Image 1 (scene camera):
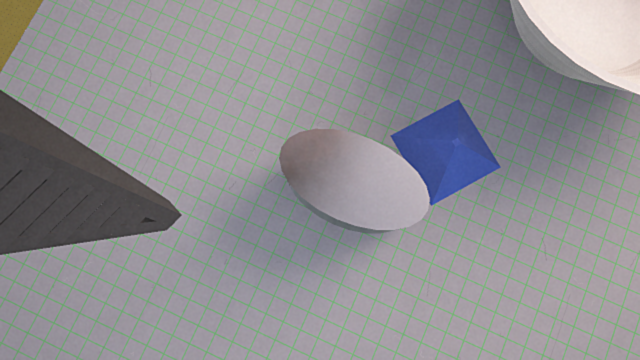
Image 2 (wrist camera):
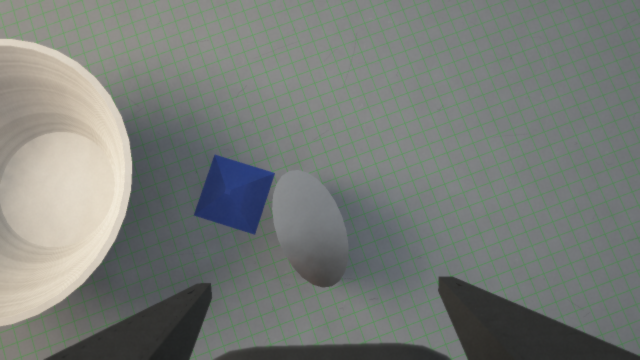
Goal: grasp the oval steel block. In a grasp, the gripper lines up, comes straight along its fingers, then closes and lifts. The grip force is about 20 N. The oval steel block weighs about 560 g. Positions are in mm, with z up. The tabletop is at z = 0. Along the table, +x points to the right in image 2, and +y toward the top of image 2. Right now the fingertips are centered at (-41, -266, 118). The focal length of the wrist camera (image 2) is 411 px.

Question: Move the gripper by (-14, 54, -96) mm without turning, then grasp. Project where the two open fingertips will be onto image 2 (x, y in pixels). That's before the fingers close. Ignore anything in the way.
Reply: (235, 169) and (364, 166)

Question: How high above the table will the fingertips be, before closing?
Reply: 22 mm

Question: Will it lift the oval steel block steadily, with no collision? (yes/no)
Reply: no
